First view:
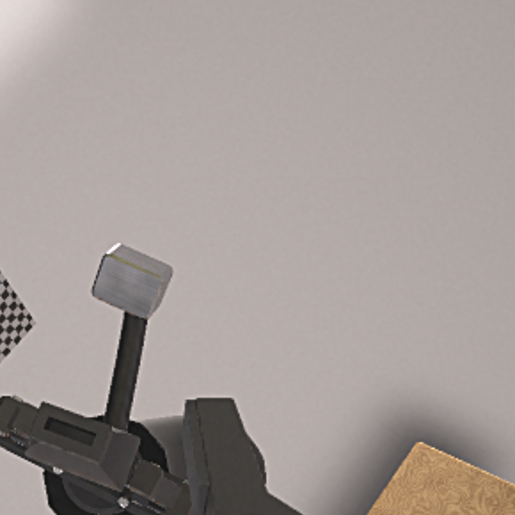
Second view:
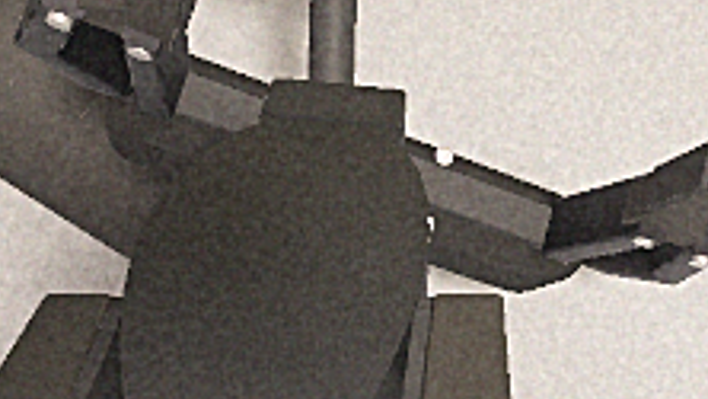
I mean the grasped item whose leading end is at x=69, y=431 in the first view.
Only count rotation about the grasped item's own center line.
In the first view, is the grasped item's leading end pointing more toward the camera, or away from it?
Toward
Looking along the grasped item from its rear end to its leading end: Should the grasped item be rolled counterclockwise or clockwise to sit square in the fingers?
Counterclockwise
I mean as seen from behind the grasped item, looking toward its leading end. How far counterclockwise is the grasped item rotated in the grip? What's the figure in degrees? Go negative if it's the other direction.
-6
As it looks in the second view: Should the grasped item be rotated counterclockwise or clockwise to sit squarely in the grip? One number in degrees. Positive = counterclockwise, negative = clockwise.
6
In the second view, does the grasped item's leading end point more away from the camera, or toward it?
Away
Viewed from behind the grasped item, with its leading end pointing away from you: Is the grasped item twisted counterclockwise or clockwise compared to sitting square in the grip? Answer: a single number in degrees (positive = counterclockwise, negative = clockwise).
-6
